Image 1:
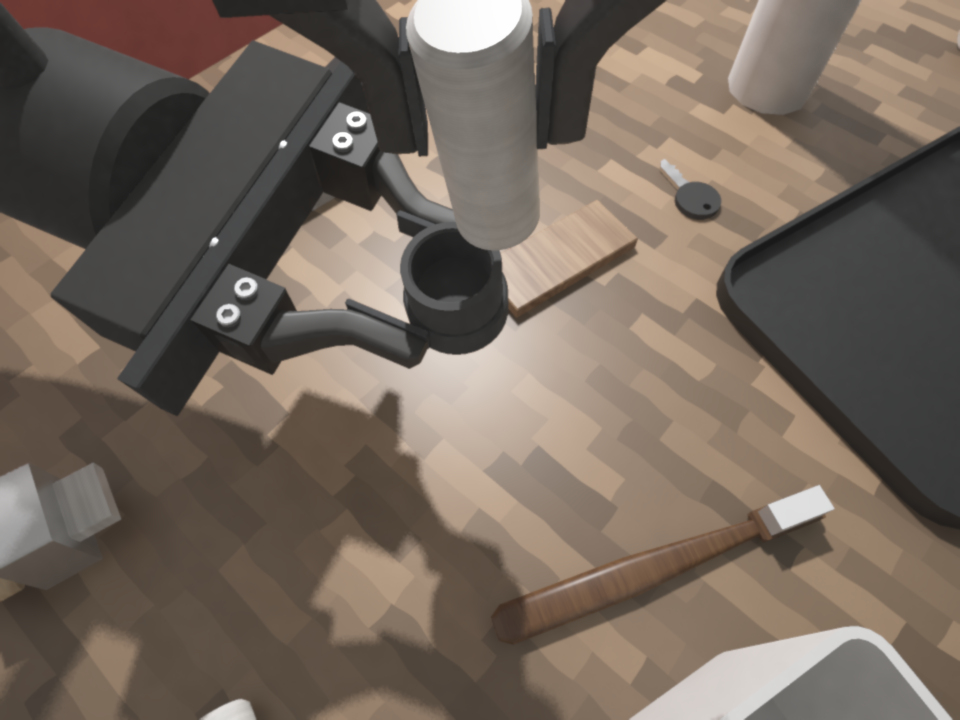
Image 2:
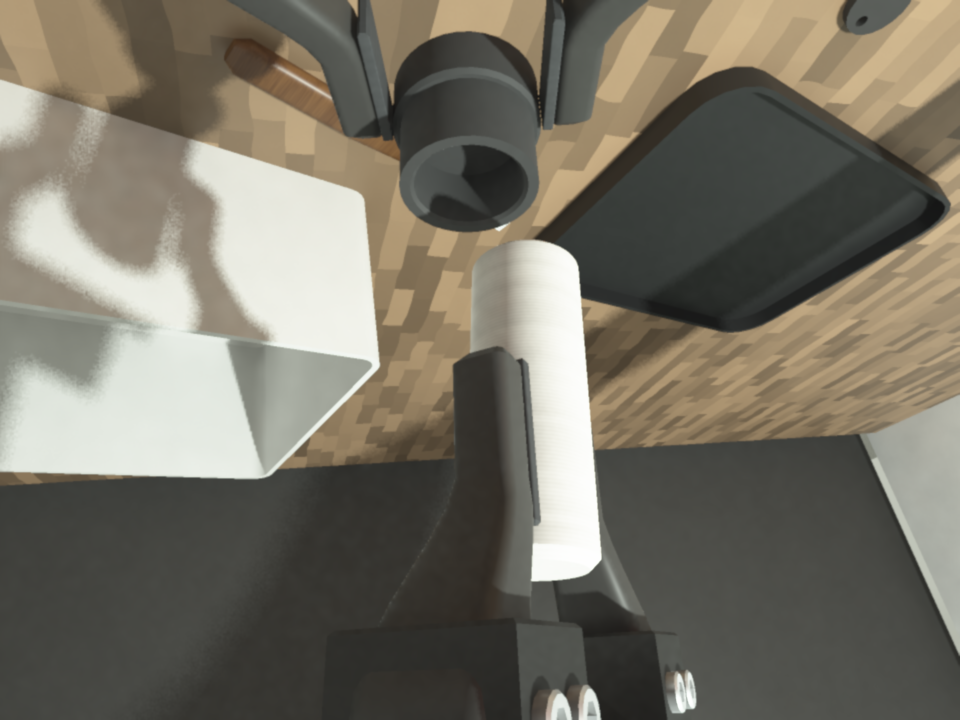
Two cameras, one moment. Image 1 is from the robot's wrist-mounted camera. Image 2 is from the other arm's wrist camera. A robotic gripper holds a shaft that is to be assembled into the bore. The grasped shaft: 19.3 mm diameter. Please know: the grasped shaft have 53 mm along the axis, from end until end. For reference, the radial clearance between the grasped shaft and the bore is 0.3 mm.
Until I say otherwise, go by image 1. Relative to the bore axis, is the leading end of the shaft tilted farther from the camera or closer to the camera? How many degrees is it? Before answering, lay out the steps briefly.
If it were straight, the shaft would be seen about 36° from end-on
It's seen about 35° from end-on
Its back end leans 36 - 35 = 1° closer to the camera, so its leading end points farther from the camera
Final answer: farther, 1°

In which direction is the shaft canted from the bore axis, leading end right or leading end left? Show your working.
Leading end at (498, 217)
50 mm back along its center line: (470, 31)
If it were straight, that would be at (493, 24)
The difference has a component of 24.0 px left
At about 6.47 px/mm, that's 24.0 / 6.47 = 3.7 mm
Its back end leans asin(3.7 / 50) = 4° that way, so its leading end points right
Final answer: right

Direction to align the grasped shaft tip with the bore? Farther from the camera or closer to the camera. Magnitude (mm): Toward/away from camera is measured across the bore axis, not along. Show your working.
Image 1: leading end at (498, 217), bore at (451, 264)
Image 2: leading end at (524, 268), bore at (469, 188)
Let g be the gap along the axis, d the offset away from image 1's camera, and s the offset to the right in image 1
s ≈ 12.1 mm
In image 1 it looks 8.9 mm out along the axis: 0.53 g + 0.85 d - 0.06 s = 8.9
In image 2 it looks 14.4 mm out along the axis: 0.75 g - 0.32 d + 0.58 s = 14.4
Solving: g = 11.6 mm, d = 4.1 mm
Final answer: closer, 4.1 mm

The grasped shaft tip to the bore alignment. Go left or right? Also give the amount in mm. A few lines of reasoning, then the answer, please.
Leading end at (498, 217), bore at (451, 264)
Gap along the axis ≈ 11.7 mm
Pushed straight in, it lands at (498, 245)
Its miss has a component of 49.3 px right
Scale that way ≈ 4.08 px/mm
Offset = 49.3 / 4.08 = 12.1 mm
Final answer: left, 12.1 mm
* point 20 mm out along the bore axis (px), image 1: (443, 215)
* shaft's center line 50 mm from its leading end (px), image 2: (532, 545)
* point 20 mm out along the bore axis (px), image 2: (473, 283)
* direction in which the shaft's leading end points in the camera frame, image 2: [0.01, -0.87, 0.49]
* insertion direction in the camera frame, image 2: [-0.04, -0.90, 0.44]
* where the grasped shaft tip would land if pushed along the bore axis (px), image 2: (520, 217)
